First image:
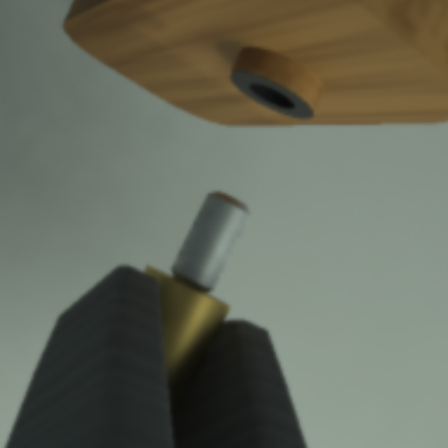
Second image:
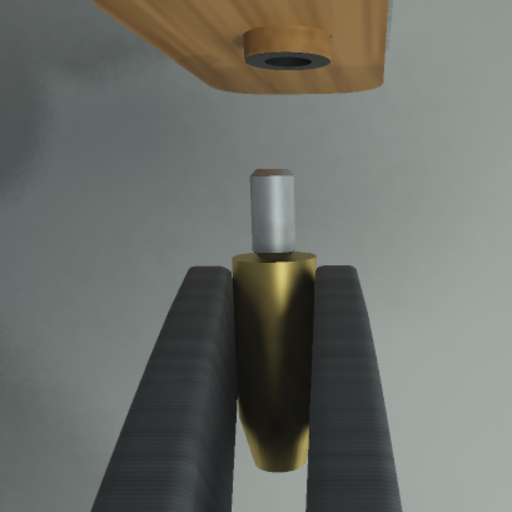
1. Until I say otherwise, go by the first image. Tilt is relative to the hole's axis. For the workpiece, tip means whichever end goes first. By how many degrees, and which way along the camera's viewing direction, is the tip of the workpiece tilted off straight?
3° toward the camera

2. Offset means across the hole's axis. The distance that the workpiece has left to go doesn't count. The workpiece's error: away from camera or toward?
Toward the camera.

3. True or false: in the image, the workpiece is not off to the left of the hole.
True

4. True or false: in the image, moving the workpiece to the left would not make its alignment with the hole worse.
True
